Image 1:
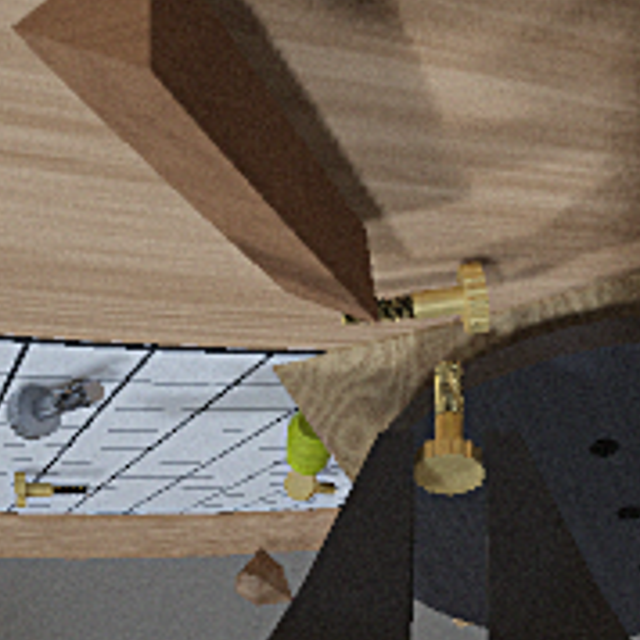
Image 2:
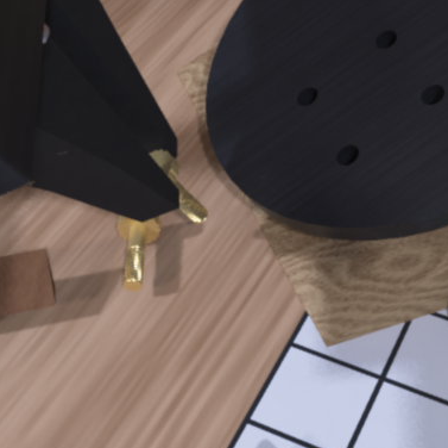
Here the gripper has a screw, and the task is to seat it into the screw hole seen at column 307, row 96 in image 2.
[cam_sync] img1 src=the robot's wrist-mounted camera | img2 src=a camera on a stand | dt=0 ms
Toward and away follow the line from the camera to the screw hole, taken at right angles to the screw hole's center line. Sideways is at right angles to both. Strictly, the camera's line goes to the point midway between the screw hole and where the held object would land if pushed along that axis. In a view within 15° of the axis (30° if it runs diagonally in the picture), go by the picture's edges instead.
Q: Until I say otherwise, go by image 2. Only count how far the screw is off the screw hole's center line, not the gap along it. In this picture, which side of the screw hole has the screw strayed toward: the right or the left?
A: It has strayed toward the left.
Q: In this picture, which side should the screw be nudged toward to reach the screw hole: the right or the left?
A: It should be nudged toward the right.
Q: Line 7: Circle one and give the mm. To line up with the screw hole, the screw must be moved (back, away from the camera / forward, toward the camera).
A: Back, away from the camera, 11.6 mm
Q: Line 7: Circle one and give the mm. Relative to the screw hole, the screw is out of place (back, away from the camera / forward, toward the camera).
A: Forward, toward the camera, 11.6 mm
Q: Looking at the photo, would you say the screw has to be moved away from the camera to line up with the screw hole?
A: Yes
